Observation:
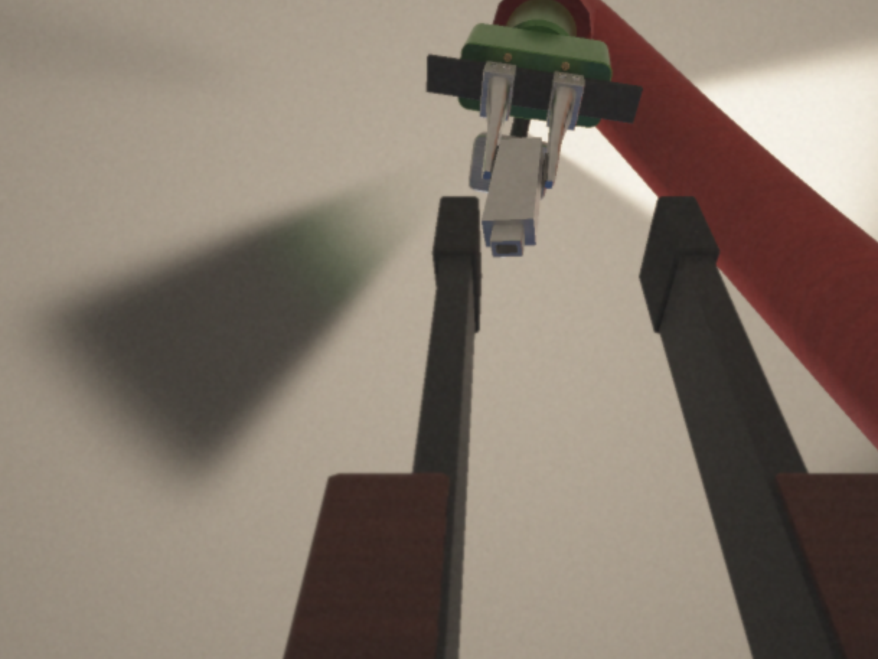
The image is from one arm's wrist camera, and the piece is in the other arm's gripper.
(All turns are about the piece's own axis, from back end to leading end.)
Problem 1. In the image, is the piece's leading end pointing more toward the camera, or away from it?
Toward
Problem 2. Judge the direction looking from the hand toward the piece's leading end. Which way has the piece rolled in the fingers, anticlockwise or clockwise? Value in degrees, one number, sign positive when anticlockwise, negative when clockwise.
-13
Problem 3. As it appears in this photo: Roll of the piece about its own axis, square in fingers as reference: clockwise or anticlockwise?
Anticlockwise
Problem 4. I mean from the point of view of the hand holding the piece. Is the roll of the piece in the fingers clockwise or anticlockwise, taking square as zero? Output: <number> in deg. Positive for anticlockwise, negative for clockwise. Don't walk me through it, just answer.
-13
